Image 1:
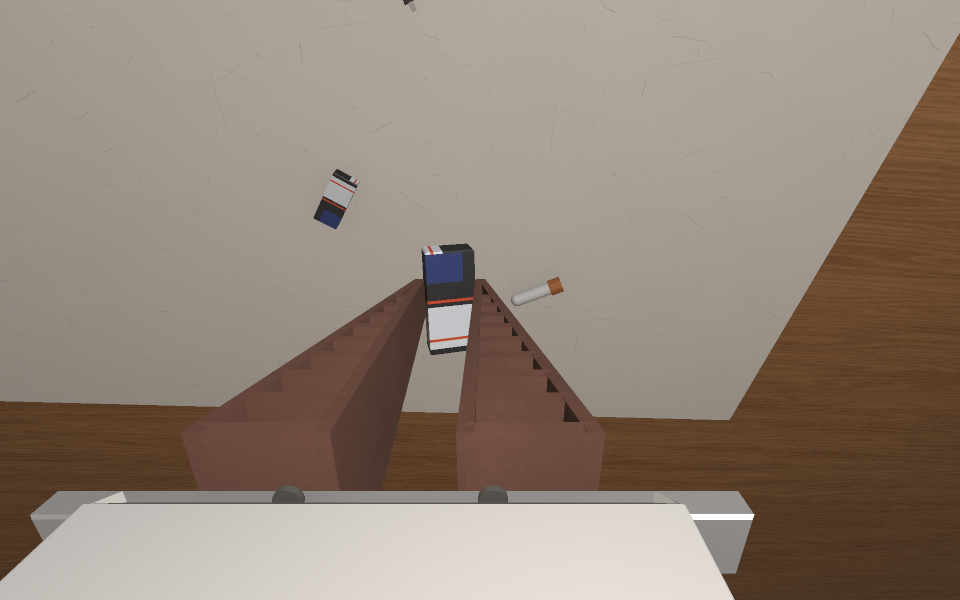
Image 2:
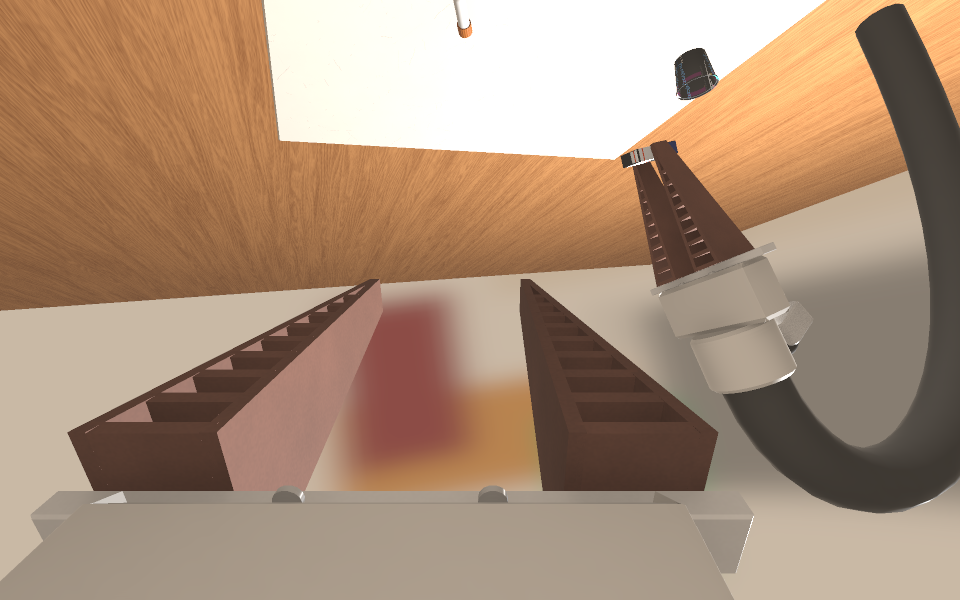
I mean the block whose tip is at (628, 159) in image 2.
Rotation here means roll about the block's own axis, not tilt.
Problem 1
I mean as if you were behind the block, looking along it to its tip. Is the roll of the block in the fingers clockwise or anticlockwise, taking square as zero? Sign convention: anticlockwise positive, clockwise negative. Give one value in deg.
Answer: 15
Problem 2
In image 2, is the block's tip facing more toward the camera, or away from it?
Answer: toward
